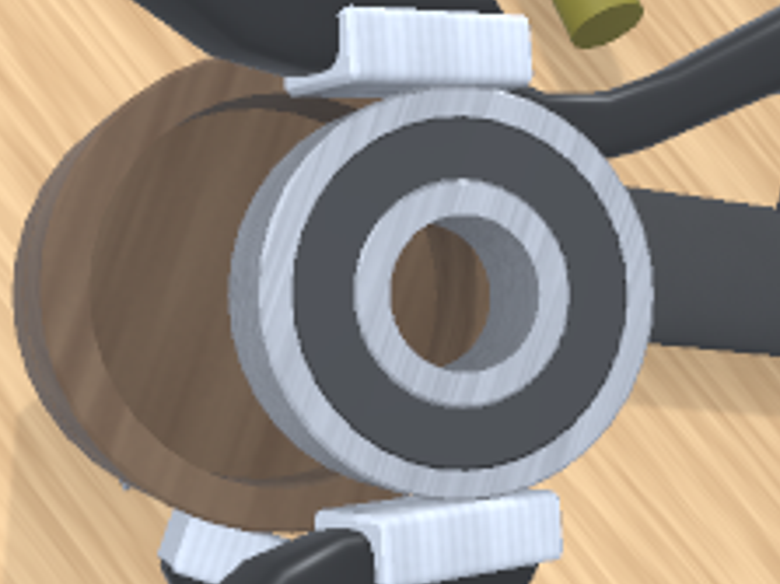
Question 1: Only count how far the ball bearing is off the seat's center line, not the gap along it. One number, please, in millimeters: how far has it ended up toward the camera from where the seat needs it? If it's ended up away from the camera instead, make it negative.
-9.6 mm
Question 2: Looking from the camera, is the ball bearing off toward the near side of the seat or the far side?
Far side
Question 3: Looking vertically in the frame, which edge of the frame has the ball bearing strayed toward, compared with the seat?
The bottom edge
